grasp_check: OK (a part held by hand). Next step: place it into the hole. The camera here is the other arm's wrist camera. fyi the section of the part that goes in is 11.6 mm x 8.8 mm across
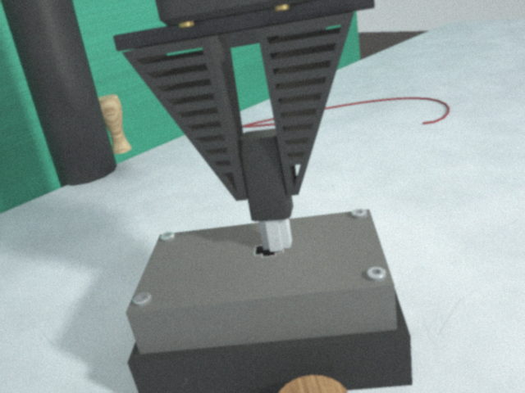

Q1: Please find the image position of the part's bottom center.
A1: (277, 245)
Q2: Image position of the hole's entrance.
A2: (269, 249)
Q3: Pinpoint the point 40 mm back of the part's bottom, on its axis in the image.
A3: (263, 157)
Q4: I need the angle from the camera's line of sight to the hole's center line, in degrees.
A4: 58.4°
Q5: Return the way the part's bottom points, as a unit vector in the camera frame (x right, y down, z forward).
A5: [0.15, 0.92, 0.37]
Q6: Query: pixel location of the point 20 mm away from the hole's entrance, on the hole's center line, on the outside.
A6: (261, 208)
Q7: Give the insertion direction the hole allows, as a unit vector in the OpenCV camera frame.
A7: [0.16, 0.89, 0.43]
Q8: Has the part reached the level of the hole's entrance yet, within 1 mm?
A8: yes
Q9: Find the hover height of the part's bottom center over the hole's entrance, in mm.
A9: 0 mm
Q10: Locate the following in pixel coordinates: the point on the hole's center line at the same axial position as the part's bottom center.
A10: (269, 248)
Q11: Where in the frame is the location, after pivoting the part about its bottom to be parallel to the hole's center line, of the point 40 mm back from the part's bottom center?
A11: (263, 160)
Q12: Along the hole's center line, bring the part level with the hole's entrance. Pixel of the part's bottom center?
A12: (278, 246)
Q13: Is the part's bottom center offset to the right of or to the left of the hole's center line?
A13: right
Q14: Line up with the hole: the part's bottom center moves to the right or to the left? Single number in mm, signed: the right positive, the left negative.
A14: -4
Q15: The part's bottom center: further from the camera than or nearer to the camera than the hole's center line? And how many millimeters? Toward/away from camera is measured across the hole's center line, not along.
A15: further, 1 mm
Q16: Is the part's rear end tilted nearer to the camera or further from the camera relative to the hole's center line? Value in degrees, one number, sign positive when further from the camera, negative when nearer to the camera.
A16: 4.2
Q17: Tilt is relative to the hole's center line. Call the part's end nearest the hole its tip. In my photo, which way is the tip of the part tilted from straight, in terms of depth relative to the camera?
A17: Toward the camera
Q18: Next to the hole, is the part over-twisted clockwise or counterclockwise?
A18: clockwise
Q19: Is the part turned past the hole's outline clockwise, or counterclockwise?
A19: clockwise
